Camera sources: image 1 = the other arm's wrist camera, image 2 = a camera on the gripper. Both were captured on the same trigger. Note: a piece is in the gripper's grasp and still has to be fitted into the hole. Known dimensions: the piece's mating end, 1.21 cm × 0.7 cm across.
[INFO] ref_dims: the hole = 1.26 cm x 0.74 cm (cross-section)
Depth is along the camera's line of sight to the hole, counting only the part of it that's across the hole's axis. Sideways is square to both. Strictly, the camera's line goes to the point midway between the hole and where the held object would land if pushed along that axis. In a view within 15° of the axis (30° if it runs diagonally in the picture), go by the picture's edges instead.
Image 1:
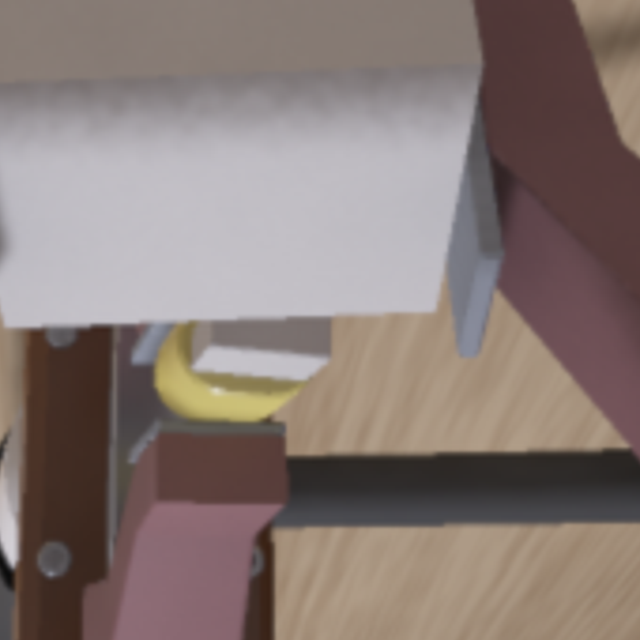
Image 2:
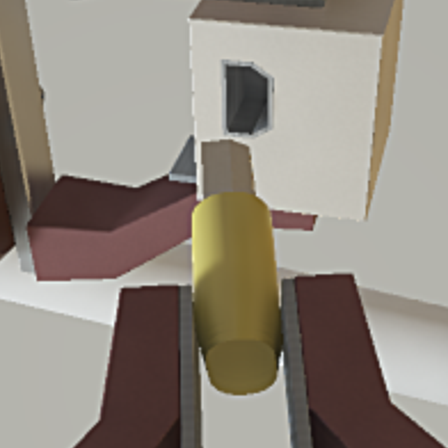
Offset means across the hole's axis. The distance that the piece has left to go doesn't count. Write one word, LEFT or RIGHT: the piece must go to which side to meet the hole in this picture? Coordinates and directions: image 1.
LEFT

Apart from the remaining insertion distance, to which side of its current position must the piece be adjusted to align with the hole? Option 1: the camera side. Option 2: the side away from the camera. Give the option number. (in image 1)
1

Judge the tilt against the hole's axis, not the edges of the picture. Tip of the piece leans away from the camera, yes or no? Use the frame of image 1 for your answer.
No

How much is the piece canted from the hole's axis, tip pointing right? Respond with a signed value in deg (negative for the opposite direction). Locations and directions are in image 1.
11
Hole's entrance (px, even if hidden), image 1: (262, 217)
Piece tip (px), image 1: (272, 317)
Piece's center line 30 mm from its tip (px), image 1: (222, 371)
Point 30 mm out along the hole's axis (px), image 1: (261, 374)
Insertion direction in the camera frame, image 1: [-0.03, -0.59, -0.81]
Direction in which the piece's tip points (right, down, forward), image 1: [0.15, -0.34, -0.93]
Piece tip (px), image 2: (229, 169)
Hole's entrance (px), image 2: (247, 101)
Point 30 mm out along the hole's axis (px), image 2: (200, 197)
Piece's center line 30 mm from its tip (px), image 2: (238, 321)
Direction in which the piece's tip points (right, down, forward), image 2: [-0.04, -0.80, 0.60]
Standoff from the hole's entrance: 23 mm
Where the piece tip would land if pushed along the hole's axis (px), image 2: (263, 96)
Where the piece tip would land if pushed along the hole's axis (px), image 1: (274, 189)

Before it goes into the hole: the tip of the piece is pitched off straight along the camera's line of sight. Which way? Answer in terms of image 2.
Toward the lens
